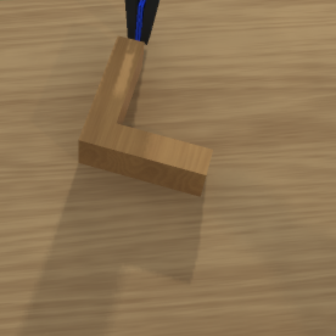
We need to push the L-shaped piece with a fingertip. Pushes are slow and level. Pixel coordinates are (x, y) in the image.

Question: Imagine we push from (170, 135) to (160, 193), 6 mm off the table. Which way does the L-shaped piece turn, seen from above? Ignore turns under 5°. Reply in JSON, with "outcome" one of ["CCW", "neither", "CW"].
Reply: {"outcome": "CW"}
